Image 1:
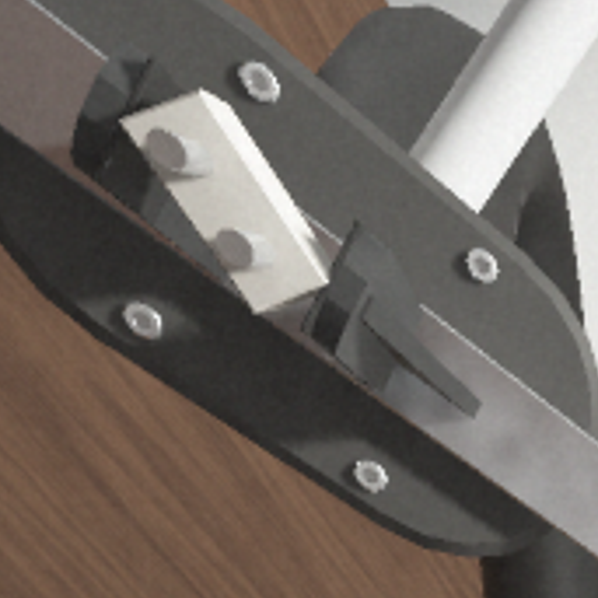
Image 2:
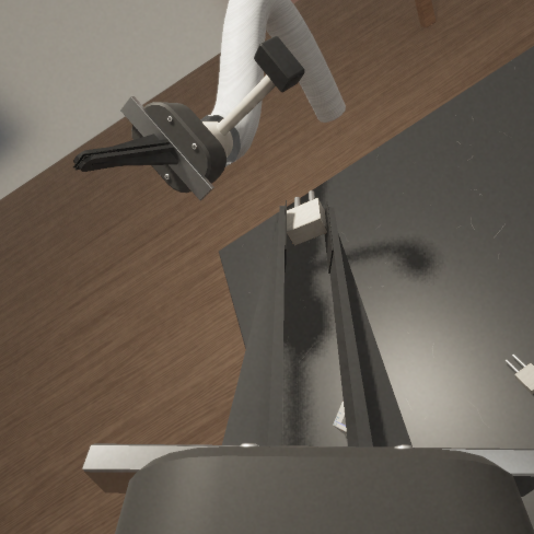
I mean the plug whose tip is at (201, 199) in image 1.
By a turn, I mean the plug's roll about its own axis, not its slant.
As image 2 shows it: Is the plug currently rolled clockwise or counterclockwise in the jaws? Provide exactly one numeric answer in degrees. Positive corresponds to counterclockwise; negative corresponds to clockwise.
+28.5
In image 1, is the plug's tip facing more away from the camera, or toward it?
Toward
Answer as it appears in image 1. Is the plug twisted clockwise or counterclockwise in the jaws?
Clockwise
